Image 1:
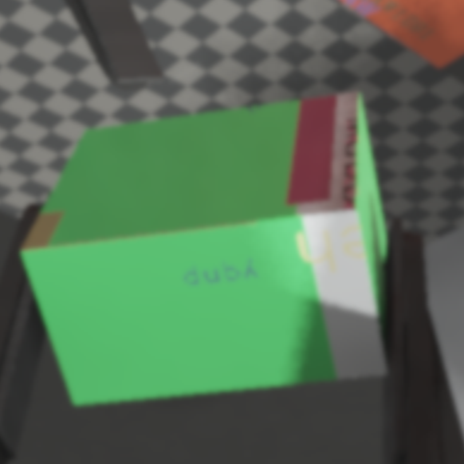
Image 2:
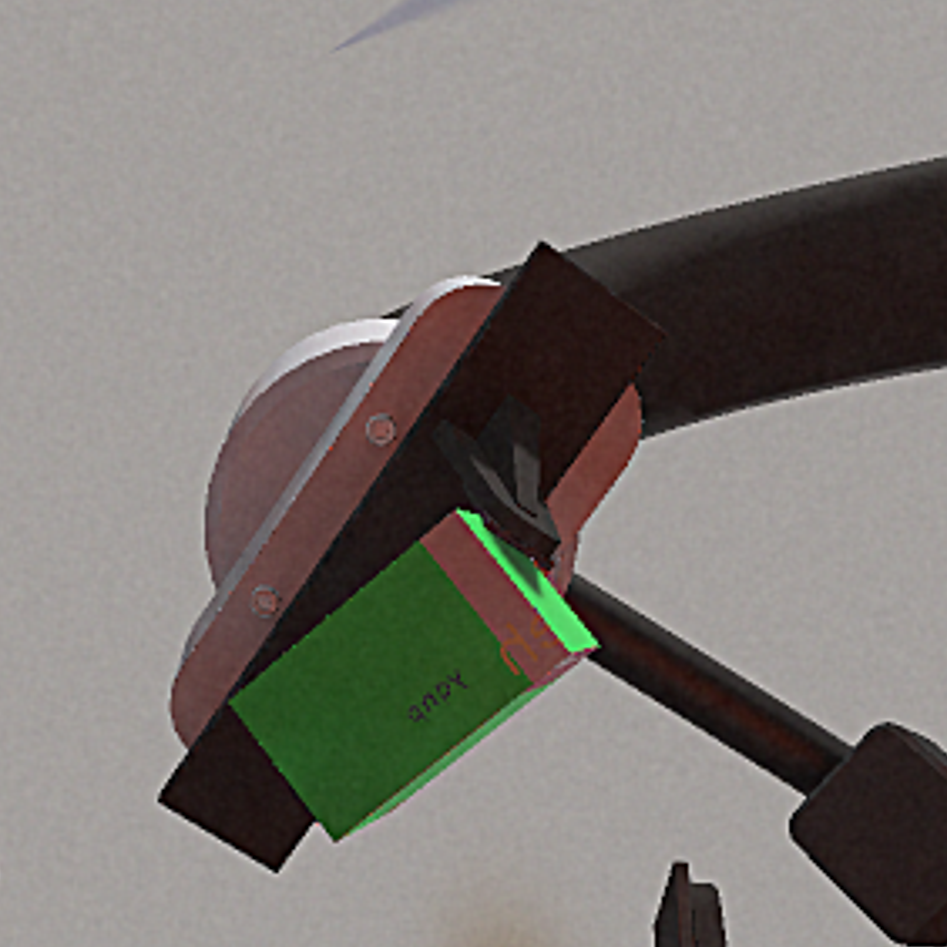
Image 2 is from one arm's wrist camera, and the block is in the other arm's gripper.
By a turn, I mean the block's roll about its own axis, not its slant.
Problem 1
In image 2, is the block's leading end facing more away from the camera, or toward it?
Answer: toward
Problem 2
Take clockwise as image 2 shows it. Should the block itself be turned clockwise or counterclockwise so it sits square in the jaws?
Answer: counterclockwise
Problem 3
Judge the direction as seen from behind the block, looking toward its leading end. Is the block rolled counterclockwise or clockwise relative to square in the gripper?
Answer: counterclockwise
